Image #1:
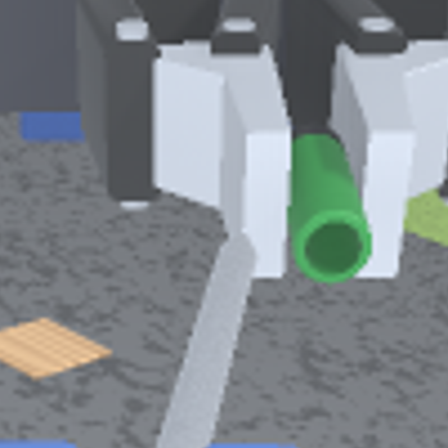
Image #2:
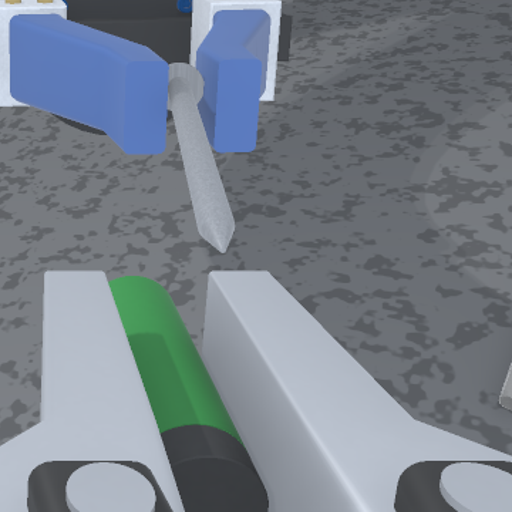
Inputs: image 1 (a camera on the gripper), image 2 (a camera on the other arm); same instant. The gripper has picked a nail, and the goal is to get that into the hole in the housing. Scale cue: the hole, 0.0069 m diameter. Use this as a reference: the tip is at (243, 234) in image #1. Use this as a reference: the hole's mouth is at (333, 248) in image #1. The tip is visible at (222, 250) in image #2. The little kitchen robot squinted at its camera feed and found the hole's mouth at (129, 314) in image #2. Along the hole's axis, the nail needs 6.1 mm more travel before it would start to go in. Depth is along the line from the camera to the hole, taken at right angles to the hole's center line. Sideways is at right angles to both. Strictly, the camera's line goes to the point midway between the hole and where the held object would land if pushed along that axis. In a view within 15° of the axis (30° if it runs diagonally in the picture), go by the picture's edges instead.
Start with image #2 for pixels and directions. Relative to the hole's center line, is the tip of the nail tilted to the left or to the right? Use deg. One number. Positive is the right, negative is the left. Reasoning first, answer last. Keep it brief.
Tip at (222, 250)
50 mm back along its center line: (187, 118)
If it were straight, that would be at (137, 129)
The difference has a component of 49.1 px to the right
At about 5.95 px/mm, that's 49.1 / 5.95 = 8.3 mm
Its tail end leans asin(8.3 / 50) = 10° that way, so its tip points to the left
So: -10
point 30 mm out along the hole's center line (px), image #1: (365, 375)
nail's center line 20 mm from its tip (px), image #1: (222, 308)
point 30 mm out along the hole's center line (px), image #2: (90, 210)
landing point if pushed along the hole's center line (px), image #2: (239, 274)
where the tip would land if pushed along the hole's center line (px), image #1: (240, 212)
